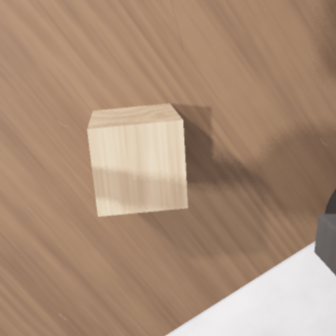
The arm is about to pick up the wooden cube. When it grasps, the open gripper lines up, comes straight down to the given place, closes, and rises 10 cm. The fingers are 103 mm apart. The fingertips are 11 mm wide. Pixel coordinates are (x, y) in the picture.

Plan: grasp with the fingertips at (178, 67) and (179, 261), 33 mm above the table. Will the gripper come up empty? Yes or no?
No
